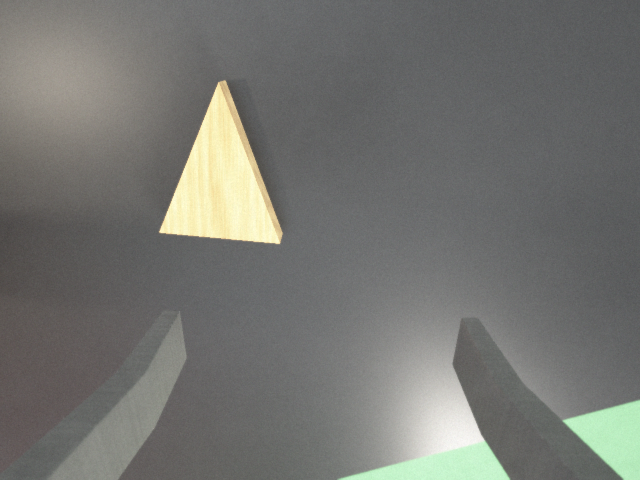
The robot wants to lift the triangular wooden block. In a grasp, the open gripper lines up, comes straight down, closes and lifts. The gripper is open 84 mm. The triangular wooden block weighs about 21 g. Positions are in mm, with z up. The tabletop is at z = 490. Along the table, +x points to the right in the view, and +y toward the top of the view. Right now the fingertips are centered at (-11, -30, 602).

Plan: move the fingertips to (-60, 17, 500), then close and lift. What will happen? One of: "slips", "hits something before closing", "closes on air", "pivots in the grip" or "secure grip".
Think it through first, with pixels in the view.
Open fingertips: (136, 125) and (308, 129)
Their height above the table: 10 mm
Way in: clear.
The fingers overlap it by 4 mm from their tips.
Width at the pads: 23 mm
Once gripped, the pads press on it about 20° from head-on.
Weight: about 21 g
Center of mass: (222, 187), 30 mm horizontally from the middle of where it's gripped
The pads can hold that.
Answer: secure grip

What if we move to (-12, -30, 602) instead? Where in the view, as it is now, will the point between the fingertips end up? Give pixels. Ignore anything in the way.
(314, 338)

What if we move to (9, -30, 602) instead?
(384, 339)

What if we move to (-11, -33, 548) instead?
(322, 263)

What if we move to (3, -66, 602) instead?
(360, 424)
